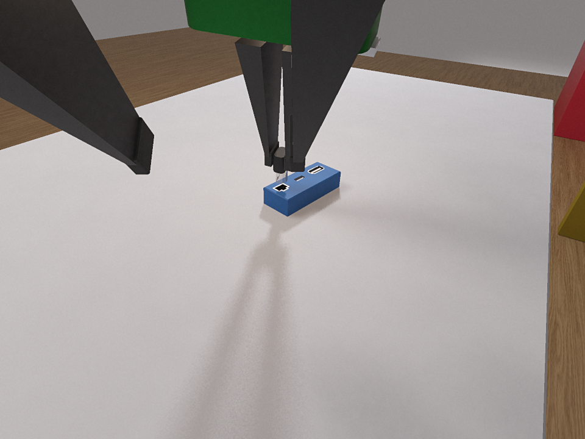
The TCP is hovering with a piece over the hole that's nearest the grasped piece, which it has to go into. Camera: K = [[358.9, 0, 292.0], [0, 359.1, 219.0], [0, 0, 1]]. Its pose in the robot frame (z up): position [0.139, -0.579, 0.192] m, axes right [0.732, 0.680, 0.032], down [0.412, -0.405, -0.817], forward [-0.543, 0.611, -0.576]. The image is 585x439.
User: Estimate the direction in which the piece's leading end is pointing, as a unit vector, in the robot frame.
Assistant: [-0.12, 0.13, -0.98]

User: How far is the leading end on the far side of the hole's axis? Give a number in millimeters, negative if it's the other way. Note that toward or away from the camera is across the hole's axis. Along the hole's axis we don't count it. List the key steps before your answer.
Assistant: Leading end at (281, 180), hole at (281, 187)
Gap along the axis ≈ 7.5 mm
Pushed straight in, it lands at (281, 187)
Its miss has a component of 0.0 px to the near side
Scale that way ≈ 0.53 px/mm
Offset = 0.0 / 0.53 = 0.0 mm
=> 0.0

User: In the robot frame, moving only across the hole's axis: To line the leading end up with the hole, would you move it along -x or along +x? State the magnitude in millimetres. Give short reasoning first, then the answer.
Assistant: Move right ≈ 0.1 mm, along [0.72, 0.69, 0.00]
Move to the far side ≈ 0.0 mm, along [-0.69, 0.72, 0.00]
x: 0.1 × 0.72 + 0.0 × -0.69 = 0.1 mm
=> 0.1 mm +x

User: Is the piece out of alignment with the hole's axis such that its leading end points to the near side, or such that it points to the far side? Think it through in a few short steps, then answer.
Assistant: If it were straight, the piece would be seen about 61° from end-on
It's seen about 51° from end-on
Its upper end leans 61 - 51 = 10° to the near side, so its leading end points to the far side
=> far side

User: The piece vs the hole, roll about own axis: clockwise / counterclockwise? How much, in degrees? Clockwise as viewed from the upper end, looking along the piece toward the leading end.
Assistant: Unclear from this view: probably between 7 deg counterclockwise and 45 deg counterclockwise. I'd look again from closer, or from another side.

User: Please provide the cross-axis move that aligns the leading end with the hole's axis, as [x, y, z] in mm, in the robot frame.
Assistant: [0.0, 0.1, 0.0]

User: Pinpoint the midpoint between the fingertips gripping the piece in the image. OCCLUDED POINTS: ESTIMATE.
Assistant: (281, 162)

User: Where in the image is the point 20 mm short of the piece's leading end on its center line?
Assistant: (281, 163)

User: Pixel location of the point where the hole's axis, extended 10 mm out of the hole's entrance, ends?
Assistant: (281, 178)

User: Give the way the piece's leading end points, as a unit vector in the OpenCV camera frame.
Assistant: [-0.03, 0.70, 0.71]

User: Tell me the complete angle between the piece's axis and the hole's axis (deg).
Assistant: 10
